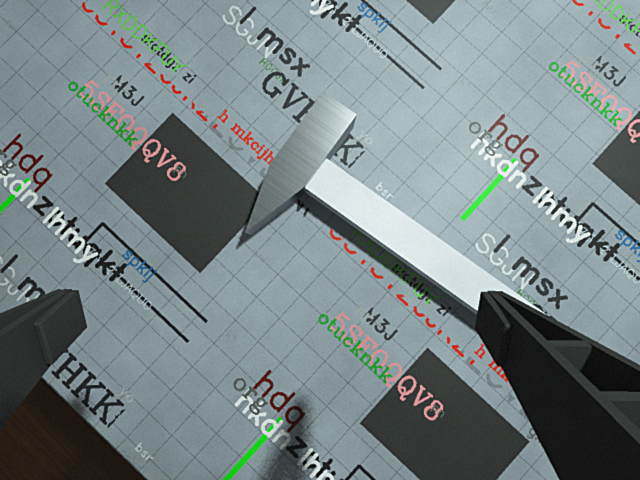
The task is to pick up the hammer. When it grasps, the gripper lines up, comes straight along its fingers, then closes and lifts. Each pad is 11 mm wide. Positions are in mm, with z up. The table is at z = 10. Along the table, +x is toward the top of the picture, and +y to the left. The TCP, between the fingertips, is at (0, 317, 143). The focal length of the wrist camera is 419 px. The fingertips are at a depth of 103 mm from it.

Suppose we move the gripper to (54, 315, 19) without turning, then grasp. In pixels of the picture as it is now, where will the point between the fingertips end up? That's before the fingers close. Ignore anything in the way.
(306, 185)

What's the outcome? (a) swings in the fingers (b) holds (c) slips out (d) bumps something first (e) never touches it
c

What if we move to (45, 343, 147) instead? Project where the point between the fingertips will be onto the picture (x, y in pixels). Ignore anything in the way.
(172, 124)

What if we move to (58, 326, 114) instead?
(262, 120)

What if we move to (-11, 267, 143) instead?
(480, 351)

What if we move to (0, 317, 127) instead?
(285, 302)
